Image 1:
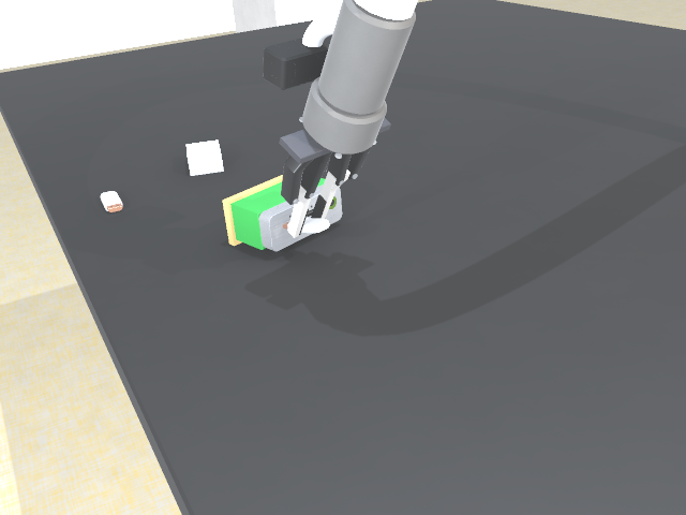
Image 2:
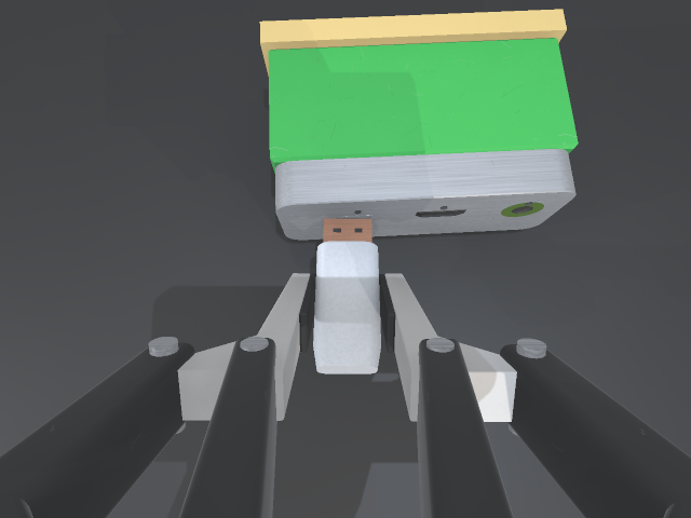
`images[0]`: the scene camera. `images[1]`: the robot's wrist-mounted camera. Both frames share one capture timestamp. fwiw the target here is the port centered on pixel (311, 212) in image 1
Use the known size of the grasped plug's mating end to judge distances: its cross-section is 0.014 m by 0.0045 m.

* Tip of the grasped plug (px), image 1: (289, 224)
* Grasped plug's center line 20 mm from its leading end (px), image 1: (303, 225)
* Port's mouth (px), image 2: (439, 213)
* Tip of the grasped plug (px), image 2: (347, 222)
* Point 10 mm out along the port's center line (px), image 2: (443, 245)
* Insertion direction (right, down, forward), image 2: [-0.05, -0.97, 0.25]
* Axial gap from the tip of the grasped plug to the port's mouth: 1.0 mm
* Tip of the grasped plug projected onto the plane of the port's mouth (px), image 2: (347, 219)
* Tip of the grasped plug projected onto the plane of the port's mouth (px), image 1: (288, 224)
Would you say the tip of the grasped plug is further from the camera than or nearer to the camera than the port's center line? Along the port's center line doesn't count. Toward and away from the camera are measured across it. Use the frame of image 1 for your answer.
Nearer
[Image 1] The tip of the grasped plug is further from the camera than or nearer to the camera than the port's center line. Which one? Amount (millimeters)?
22.4 mm nearer
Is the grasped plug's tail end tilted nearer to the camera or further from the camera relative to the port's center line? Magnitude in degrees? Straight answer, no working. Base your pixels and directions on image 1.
11° nearer
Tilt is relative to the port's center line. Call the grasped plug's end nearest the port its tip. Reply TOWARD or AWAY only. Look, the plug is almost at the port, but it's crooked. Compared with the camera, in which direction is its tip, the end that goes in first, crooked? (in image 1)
AWAY
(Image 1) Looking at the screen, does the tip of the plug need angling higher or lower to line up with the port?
Higher
